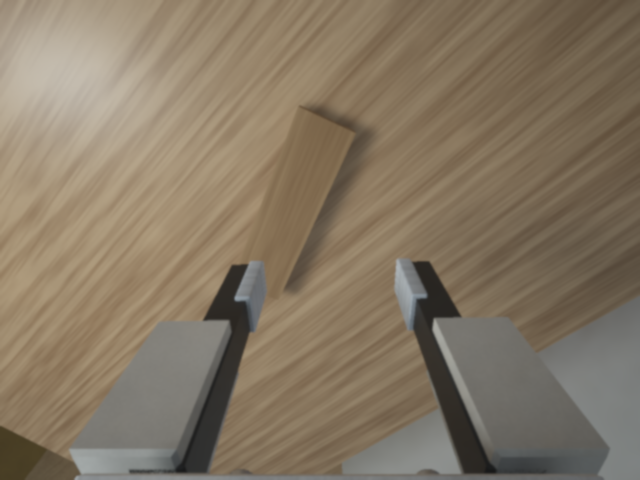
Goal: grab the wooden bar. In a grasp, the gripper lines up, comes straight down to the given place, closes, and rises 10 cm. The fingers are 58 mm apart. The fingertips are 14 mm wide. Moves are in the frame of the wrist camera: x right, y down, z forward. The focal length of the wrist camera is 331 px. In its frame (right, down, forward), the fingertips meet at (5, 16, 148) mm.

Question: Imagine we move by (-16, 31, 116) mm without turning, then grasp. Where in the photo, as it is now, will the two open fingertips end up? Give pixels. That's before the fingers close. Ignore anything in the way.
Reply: (269, 298) and (341, 297)

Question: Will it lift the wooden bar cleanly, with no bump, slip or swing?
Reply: No

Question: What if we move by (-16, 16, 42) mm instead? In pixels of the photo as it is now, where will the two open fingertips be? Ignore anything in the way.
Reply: (249, 296) and (350, 294)

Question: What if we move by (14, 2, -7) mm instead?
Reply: (295, 282) and (431, 280)
